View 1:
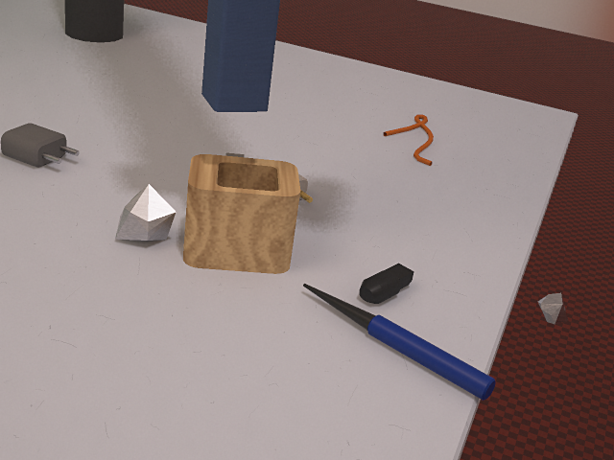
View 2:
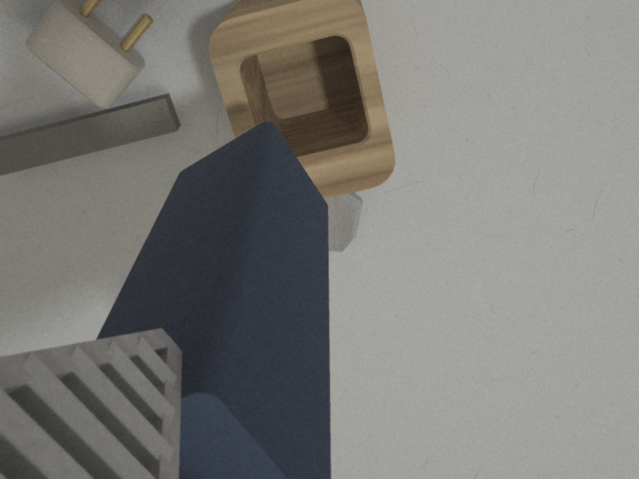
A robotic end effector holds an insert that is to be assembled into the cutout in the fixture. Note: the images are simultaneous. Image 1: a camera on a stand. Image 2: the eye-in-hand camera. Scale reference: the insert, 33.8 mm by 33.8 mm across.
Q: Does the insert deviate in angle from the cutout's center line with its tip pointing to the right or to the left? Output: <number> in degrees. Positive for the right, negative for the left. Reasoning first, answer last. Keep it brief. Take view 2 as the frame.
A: Tip at x=253, y=193
50 mm back along its center line: x=234, y=279
If it were straight, that would be at x=234, y=279
The difference has a component of 0.0 px to the right
At about 4.34 px/mm, that's 0.0 / 4.34 = 0.0 mm
Its back end leans asin(0.0 / 50) = 0° that way
Answer: 0
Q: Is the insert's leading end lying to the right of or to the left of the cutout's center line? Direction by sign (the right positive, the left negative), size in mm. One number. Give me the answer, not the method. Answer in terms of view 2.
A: -11.2
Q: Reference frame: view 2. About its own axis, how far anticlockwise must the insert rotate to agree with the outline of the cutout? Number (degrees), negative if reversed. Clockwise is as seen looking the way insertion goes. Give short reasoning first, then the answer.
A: Across its tip, its midline runs from x=220, y=147 to x=284, y=237
Matched to the cutout, that would run from x=236, y=140 to x=269, y=243
So it's rolled about 17° anticlockwise
Answer: -17
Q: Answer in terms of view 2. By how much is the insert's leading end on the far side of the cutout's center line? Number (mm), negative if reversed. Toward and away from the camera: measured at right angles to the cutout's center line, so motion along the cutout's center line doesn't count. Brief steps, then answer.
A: View 2: tip at x=253, y=193, cutout at x=305, y=101
View 1: tip at x=234, y=101, cutout at x=248, y=175
Let g be the gap along the axis, d the offset away from view 2's camera, and s the offset to the right in view 2
s ≈ -11.2 mm
In view 2 it looks 27.9 mm out along the axis: 0.28 g + 0.96 d + 0.08 s = 27.9
In view 1 it looks 43.7 mm out along the axis: 0.91 g + 0.15 d - 0.39 s = 43.7
Solving: g = 40.2 mm, d = 18.3 mm
Answer: 18.3
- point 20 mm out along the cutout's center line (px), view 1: x=251, y=145
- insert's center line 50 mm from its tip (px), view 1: x=241, y=21
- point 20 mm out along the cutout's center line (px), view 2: x=303, y=119
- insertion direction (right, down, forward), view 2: [0.01, -0.45, 0.89]
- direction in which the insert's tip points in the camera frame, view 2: [0.01, -0.45, 0.89]
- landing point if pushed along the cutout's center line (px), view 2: x=264, y=147
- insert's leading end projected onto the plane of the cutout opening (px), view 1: x=228, y=161
